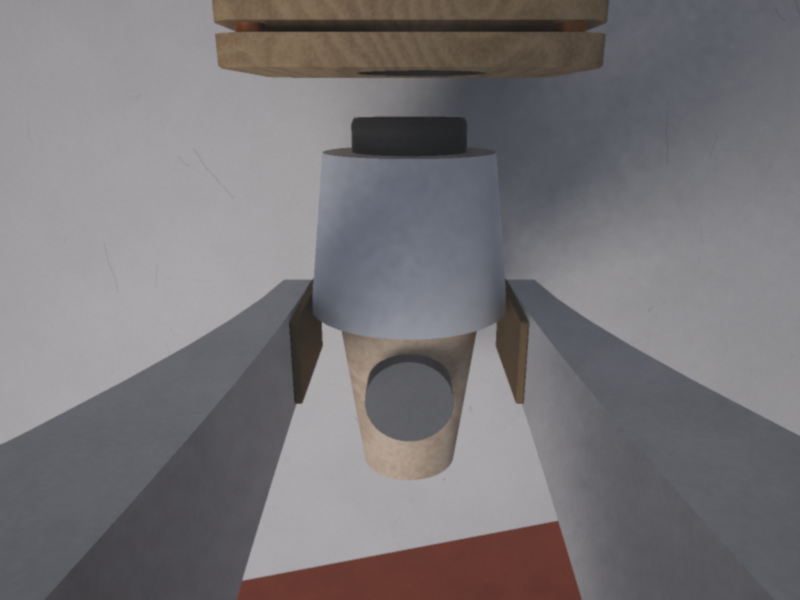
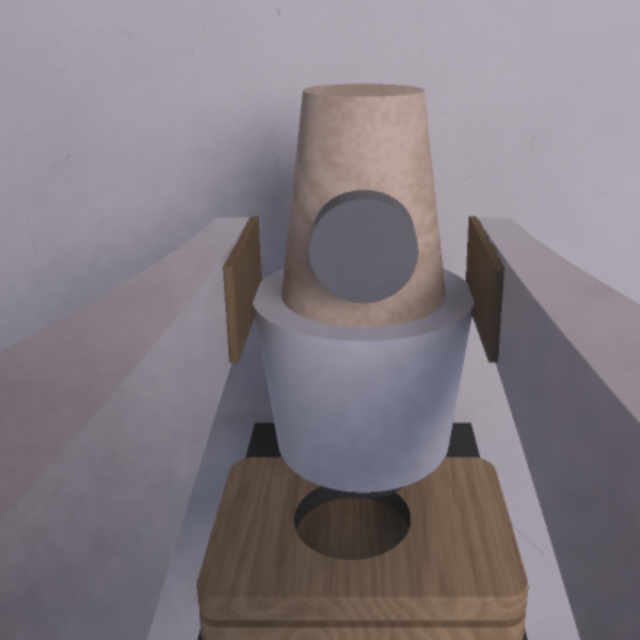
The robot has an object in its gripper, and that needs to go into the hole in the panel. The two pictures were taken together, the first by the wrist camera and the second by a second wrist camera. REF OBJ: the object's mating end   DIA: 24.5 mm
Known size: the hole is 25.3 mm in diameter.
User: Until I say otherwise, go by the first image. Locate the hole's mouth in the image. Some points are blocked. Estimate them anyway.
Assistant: [421, 73]
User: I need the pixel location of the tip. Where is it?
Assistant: [409, 117]
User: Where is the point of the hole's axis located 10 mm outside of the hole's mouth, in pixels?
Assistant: [421, 127]
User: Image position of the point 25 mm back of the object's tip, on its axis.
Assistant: [409, 235]
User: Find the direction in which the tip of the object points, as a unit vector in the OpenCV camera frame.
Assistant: [0.00, -0.95, -0.32]
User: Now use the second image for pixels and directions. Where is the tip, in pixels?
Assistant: [363, 464]
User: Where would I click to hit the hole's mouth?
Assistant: [352, 516]
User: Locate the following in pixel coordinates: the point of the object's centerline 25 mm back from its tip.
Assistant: [363, 363]
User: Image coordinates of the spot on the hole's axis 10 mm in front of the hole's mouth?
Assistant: [352, 477]
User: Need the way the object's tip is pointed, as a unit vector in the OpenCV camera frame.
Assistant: [0.00, 0.95, 0.32]
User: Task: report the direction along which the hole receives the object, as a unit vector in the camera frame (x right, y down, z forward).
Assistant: [0.00, 0.95, 0.32]
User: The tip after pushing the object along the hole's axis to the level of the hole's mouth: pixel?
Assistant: [363, 495]
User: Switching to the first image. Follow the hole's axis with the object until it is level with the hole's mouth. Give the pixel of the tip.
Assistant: [409, 75]
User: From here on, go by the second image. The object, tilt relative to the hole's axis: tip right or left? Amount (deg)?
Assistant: 0 deg
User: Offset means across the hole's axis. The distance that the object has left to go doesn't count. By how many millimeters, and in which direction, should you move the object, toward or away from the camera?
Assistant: 6.9 mm toward the camera
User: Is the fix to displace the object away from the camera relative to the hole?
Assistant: No
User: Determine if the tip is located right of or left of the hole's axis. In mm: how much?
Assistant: 2.4 mm right
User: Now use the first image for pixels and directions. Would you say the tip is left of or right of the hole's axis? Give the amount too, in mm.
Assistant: 2.4 mm left
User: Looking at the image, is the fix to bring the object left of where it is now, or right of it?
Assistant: The fix is to bring it right.
